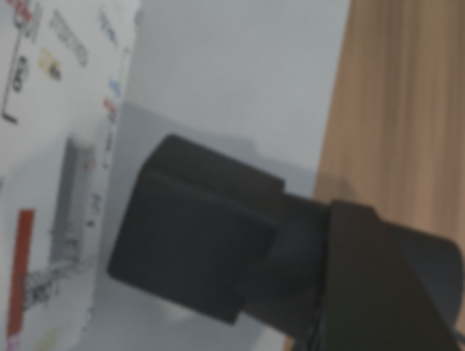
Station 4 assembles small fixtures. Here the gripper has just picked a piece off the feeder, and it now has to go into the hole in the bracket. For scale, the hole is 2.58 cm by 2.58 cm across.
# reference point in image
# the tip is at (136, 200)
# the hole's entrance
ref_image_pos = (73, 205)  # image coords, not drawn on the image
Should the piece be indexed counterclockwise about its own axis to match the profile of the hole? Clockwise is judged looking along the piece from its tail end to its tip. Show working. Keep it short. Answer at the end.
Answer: Across its tip, its midline runs from (120, 249) to (155, 147)
Matched to the hole, that would run from (115, 255) to (159, 145)
So it's rolled about 24° counterclockwise
Answer: No

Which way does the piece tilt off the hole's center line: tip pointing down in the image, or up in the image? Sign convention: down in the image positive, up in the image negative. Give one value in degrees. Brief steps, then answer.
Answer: Tip at (136, 200)
30 mm back along its center line: (271, 254)
If it were straight, that would be at (281, 221)
The difference has a component of 34.1 px down in the image
At about 4.85 px/mm, that's 34.1 / 4.85 = 7.0 mm
Its tail end leans asin(7.0 / 30) = 13° that way, so its tip points up in the image
Answer: -13

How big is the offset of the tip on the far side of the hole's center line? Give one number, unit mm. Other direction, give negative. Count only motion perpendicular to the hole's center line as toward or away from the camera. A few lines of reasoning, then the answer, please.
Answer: Tip at (136, 200), hole at (73, 205)
Gap along the axis ≈ 13.2 mm
Pushed straight in, it lands at (75, 191)
Its miss has a component of 0.6 px toward the camera
Scale that way ≈ 1.13 px/mm
Offset = 0.6 / 1.13 = 0.5 mm
Answer: -0.5

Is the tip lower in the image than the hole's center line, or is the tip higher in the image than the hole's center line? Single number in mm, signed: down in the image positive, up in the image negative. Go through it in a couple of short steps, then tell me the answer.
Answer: Tip at (136, 200), hole at (73, 205)
Gap along the axis ≈ 13.2 mm
Pushed straight in, it lands at (75, 191)
Its miss has a component of 14.9 px up in the image
Scale that way ≈ 4.88 px/mm
Offset = 14.9 / 4.88 = 3.1 mm
Answer: -3.1

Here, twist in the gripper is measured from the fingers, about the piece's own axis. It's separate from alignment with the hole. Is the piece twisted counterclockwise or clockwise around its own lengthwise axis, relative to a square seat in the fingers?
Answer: Clockwise

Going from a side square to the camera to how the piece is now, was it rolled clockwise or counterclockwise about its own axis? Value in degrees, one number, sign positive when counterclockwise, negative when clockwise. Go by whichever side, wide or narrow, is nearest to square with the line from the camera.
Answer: 25
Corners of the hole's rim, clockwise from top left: (68, 135), (95, 151), (79, 263), (48, 273)
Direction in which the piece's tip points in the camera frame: [-0.91, -0.37, -0.19]
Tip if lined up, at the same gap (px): (134, 215)
